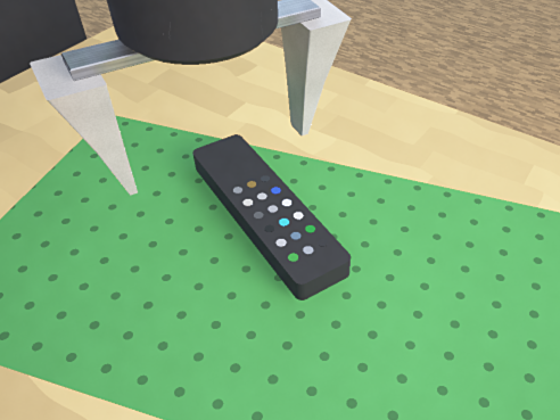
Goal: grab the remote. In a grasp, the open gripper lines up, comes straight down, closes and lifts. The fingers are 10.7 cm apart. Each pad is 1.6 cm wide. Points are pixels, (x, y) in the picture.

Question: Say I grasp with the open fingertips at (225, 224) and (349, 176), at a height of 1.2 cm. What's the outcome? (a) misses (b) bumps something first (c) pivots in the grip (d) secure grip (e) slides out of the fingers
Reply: d
